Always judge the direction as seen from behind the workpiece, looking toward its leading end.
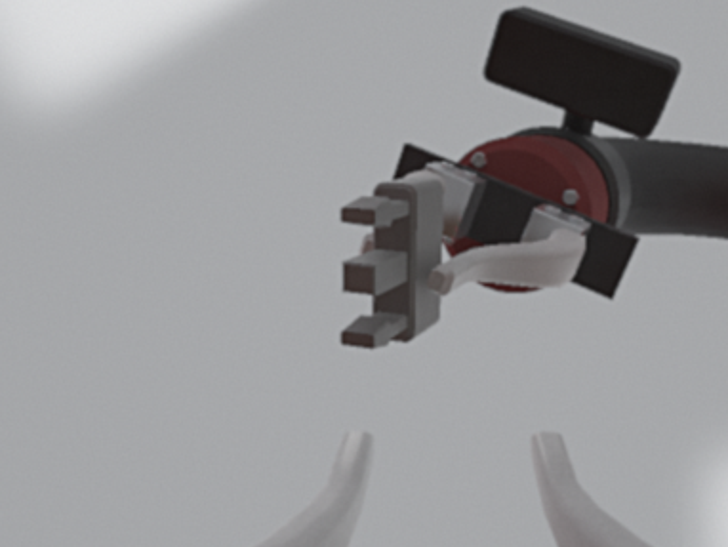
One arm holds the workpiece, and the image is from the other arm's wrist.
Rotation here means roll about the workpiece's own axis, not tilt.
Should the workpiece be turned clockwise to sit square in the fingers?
no
